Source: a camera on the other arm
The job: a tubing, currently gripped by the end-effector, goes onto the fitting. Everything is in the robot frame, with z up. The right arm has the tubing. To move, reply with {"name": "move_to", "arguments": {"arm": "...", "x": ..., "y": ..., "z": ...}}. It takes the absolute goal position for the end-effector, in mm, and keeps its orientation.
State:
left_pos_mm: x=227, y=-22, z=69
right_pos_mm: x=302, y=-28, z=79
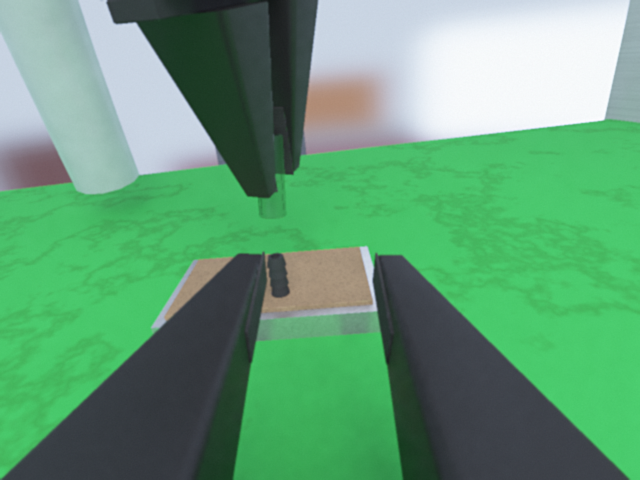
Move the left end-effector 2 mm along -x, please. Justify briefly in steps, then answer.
Now at x=227, y=-22, z=69
Move by x=-2, y=0, z=0
x: 227 - 2 = 225
y: -22 + 0 = -22
z: 69 + 0 = 69
Answer: {"name": "move_to", "arguments": {"arm": "left", "x": 225, "y": -22, "z": 69}}
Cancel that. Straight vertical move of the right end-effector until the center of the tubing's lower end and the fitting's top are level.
{"name": "move_to", "arguments": {"arm": "right", "x": 302, "y": -28, "z": 55}}
